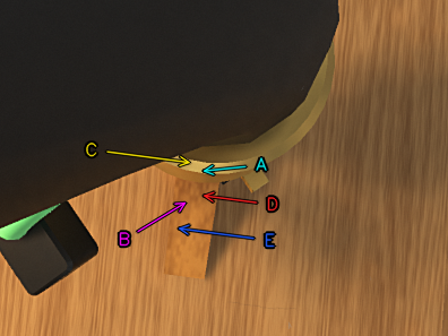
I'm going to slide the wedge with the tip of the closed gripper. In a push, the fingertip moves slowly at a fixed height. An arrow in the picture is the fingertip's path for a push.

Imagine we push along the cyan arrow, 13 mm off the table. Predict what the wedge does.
It slides, and turns counterclockwise by about 25° (seen from above).
